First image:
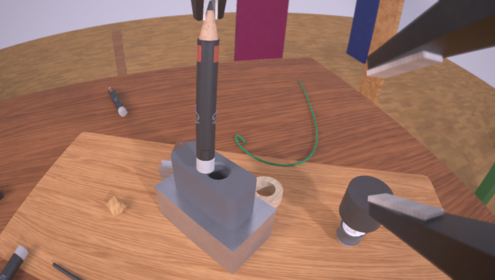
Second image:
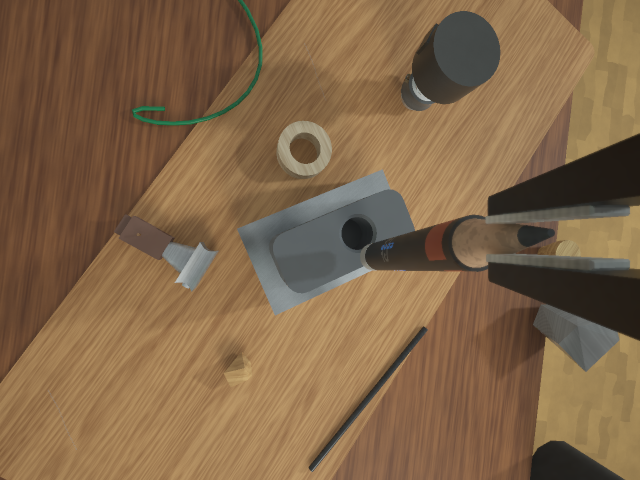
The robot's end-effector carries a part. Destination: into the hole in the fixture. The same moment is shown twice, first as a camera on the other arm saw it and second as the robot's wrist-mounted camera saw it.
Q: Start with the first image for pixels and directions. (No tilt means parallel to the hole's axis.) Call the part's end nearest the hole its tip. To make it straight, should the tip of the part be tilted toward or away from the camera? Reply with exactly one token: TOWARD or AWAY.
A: AWAY

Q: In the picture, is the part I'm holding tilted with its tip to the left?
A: Yes

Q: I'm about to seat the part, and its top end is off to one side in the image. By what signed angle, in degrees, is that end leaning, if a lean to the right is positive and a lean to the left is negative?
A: 2°

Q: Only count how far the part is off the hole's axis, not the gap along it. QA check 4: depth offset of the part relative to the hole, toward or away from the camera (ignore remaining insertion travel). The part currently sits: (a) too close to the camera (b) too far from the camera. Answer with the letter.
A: a

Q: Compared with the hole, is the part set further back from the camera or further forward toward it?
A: Further forward

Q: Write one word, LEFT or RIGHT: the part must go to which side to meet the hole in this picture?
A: RIGHT

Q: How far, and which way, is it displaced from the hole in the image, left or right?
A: 10.9 mm left
